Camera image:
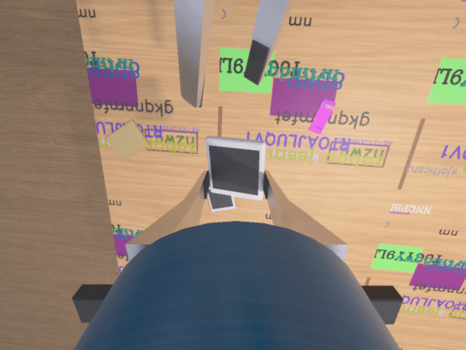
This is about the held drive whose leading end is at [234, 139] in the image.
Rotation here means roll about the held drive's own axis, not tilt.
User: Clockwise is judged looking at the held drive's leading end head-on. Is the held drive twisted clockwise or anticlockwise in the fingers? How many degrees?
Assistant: Clockwise, 17°
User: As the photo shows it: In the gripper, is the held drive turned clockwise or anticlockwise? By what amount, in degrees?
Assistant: Clockwise, 17°
